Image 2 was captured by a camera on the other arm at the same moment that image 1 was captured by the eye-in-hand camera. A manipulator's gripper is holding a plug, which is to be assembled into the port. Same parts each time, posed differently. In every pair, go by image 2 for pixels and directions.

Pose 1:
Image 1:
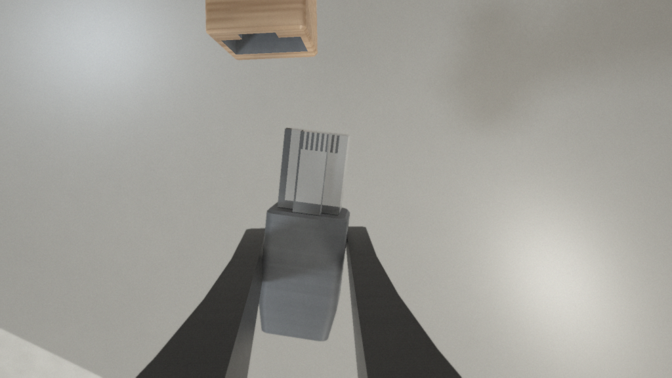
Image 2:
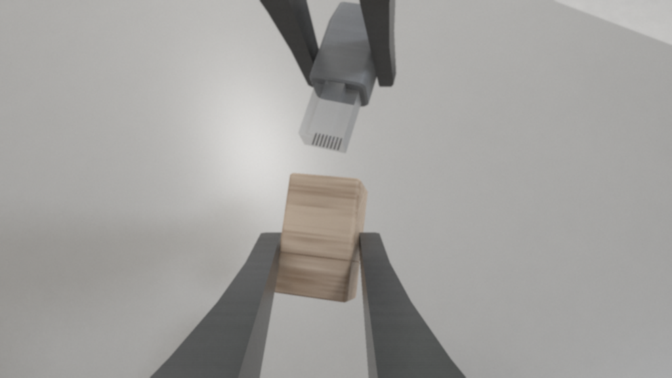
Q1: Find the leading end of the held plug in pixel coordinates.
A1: [322, 144]
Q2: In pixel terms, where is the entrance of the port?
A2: [331, 182]
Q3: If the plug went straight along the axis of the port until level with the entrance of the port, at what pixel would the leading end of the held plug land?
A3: [316, 190]

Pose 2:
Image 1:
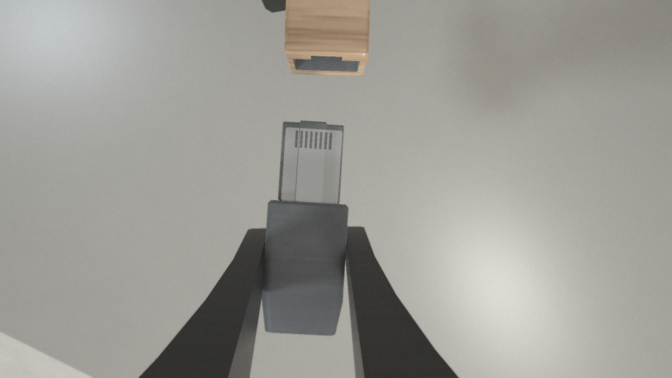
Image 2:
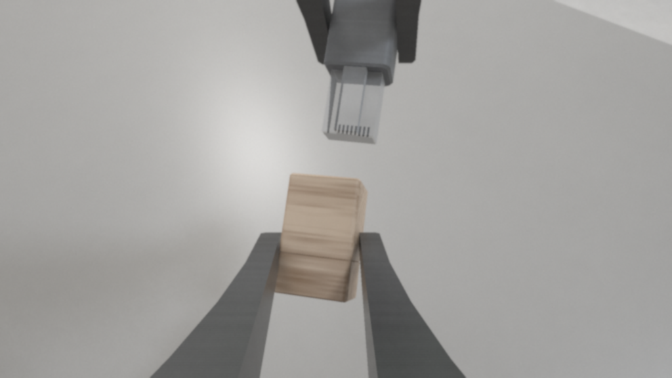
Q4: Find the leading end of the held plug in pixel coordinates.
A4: [349, 138]
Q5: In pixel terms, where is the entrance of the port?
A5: [331, 182]
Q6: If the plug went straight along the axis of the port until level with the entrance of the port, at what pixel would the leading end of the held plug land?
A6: [343, 186]

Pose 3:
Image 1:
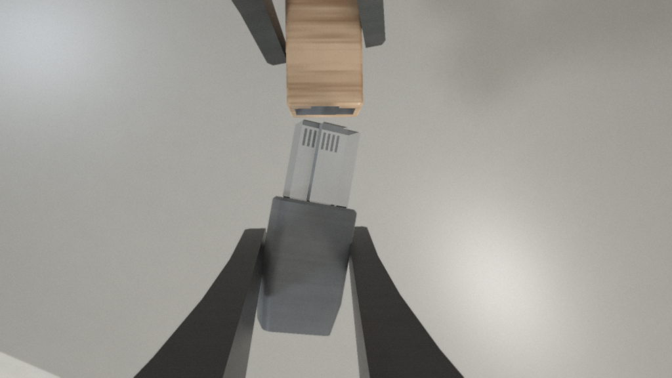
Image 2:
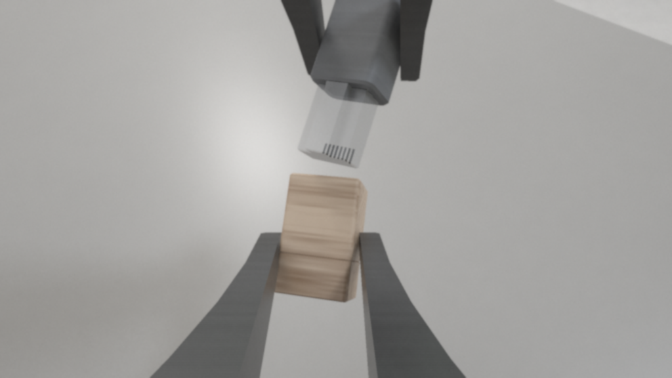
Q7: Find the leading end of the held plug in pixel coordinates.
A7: [327, 159]
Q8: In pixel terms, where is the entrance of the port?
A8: [331, 182]
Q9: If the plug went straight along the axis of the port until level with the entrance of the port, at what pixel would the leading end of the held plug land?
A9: [325, 177]
